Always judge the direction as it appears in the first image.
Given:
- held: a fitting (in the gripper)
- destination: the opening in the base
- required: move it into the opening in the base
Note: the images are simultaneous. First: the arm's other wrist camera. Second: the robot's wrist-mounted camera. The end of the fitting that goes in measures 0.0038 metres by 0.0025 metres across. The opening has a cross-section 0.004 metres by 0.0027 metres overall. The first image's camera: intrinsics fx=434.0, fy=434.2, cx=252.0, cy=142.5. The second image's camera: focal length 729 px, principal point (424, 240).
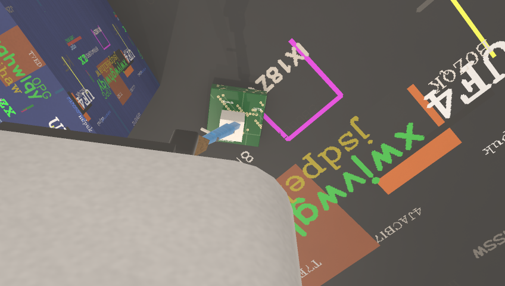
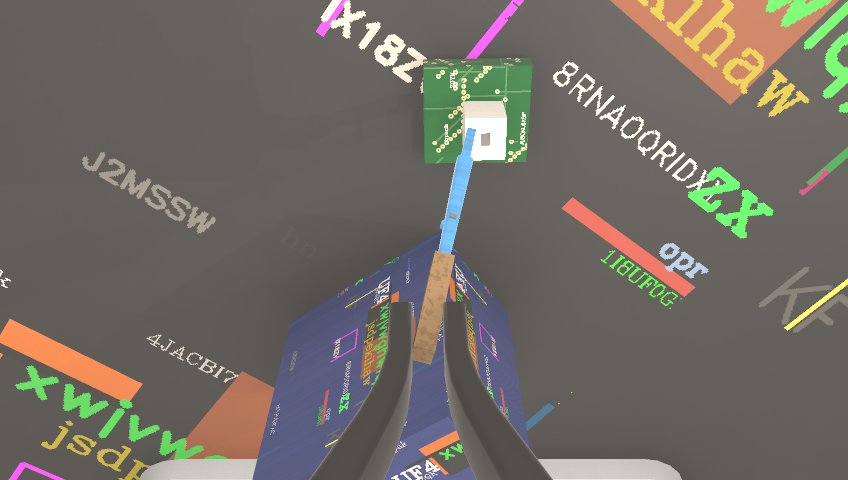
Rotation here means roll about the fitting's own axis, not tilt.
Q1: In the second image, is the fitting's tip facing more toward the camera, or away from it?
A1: Away

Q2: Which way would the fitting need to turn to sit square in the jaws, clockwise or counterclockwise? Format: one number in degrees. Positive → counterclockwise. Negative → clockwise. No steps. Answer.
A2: 10

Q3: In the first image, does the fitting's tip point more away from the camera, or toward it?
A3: Away

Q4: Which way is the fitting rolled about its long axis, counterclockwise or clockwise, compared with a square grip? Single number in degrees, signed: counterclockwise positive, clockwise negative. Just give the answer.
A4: -10
